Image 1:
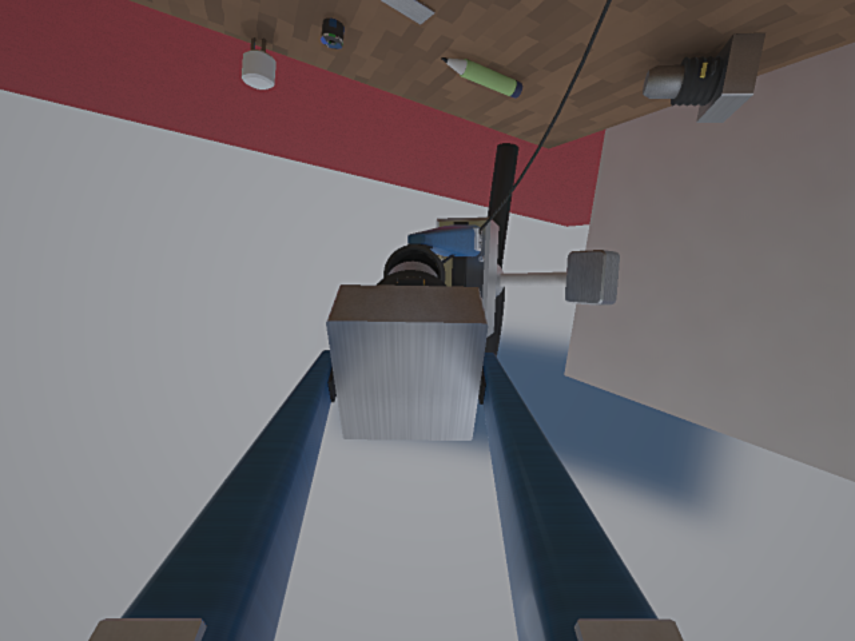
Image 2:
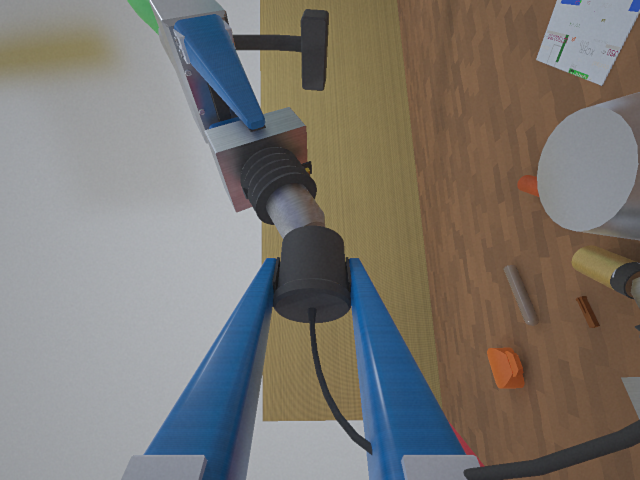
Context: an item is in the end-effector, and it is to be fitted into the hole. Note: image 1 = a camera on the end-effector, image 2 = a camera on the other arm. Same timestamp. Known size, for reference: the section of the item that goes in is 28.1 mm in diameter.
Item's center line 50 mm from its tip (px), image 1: [410, 334]
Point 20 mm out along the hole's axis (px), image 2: [313, 218]

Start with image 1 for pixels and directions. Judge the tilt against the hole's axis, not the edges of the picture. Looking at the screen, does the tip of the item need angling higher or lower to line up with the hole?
Lower

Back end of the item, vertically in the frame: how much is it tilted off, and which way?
29°, down
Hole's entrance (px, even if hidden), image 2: [313, 245]
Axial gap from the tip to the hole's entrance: 7.4 mm
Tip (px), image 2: [309, 235]
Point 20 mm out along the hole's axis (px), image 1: [411, 274]
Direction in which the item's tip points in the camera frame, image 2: [0.48, 0.72, -0.50]
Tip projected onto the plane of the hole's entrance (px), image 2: [308, 245]

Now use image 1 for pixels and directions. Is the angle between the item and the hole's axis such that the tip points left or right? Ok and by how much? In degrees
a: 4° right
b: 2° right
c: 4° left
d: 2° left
d

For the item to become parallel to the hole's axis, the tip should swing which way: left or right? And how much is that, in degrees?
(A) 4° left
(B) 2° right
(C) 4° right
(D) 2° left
B
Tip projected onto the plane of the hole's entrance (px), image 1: [413, 279]
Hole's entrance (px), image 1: [413, 275]
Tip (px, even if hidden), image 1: [412, 279]
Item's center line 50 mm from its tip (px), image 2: [274, 180]

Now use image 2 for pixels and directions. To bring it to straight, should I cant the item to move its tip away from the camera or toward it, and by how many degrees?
Tip toward the camera, 2°

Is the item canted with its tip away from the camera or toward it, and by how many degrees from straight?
Tip away from the camera, 2°
